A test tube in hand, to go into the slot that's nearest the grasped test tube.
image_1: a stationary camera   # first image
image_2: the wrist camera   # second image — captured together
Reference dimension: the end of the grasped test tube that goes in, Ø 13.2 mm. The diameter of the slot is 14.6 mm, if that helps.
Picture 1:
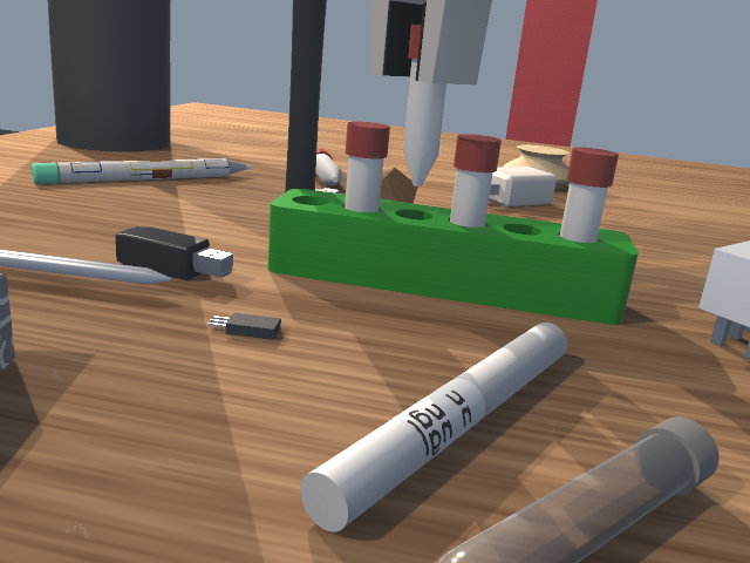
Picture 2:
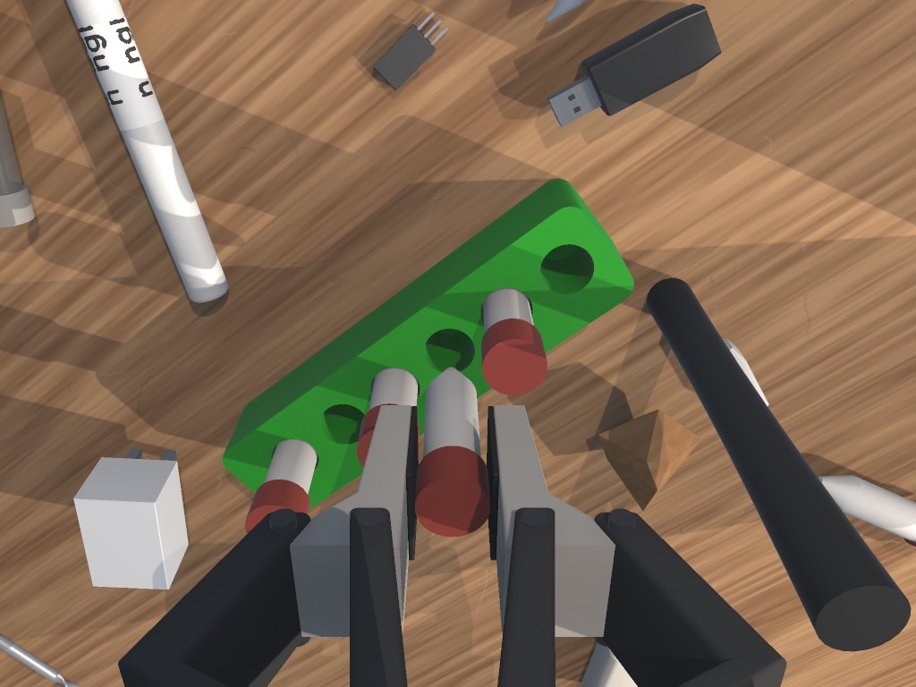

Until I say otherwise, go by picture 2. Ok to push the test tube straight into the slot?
Yes. It's lined up and straight, so guide it straight in.
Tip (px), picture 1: (417, 185)
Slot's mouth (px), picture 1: (414, 214)
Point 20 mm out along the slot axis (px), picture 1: (419, 162)
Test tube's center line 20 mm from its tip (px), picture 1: (423, 131)
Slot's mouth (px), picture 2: (449, 351)
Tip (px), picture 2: (451, 372)
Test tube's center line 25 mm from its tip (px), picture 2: (451, 424)
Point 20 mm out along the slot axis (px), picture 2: (449, 387)
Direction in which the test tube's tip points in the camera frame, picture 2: [-0.01, -0.47, 0.88]
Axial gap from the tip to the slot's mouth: 0.0111 m
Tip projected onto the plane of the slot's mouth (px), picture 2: (451, 352)
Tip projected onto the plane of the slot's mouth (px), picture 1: (414, 214)
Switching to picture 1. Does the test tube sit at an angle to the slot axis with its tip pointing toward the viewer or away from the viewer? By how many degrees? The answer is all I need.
0.3° toward
